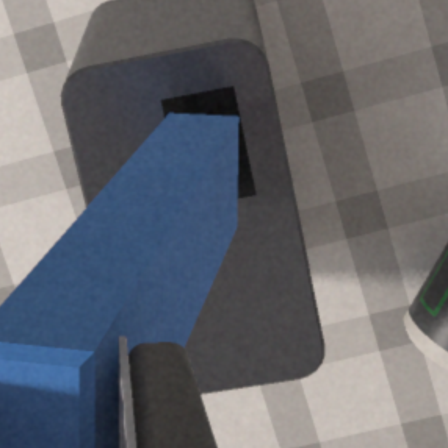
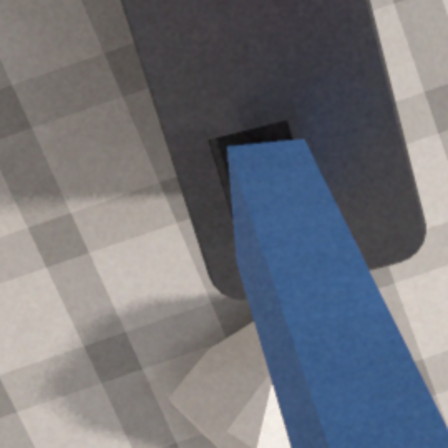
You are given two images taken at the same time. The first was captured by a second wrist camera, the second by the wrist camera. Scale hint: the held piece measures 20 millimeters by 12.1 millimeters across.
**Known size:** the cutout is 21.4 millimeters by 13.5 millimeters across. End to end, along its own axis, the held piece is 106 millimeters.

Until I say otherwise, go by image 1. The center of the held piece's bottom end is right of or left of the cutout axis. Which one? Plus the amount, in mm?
0.9 mm left
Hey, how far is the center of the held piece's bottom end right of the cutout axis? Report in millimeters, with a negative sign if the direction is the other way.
-0.9
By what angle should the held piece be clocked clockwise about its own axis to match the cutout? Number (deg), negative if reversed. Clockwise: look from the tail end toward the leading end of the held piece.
-12
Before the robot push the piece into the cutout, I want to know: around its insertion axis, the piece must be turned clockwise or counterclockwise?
Counterclockwise
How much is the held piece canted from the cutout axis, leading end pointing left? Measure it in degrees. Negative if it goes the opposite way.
-9
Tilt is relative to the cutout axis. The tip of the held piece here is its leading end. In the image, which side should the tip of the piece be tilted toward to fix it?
Left
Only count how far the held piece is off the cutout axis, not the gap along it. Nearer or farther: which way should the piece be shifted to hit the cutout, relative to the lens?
Nearer
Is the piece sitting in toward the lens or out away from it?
out
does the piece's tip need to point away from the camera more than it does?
no
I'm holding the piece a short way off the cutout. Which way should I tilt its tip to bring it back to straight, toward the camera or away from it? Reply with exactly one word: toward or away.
toward
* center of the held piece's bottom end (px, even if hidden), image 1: [204, 168]
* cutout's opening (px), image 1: [208, 147]
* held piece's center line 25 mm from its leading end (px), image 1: [179, 208]
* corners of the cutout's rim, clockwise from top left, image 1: [160, 99], [234, 85], [256, 195], [184, 208]
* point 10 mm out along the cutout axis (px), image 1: [209, 165]
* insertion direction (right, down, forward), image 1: [0.11, -0.24, 0.97]
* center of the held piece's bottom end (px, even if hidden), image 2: [268, 197]
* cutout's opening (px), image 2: [265, 188]
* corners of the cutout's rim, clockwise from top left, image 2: [207, 139], [287, 119], [320, 236], [243, 255]
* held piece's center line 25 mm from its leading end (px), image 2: [293, 263]
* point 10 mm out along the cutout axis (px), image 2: [263, 208]
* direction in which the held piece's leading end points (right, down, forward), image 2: [-0.26, -0.38, 0.89]
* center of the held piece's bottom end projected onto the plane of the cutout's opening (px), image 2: [269, 182]
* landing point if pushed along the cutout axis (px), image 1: [203, 153]
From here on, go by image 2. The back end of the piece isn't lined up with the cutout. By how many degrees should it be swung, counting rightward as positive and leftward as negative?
-10°
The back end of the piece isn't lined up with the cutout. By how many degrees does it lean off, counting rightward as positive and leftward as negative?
+10°
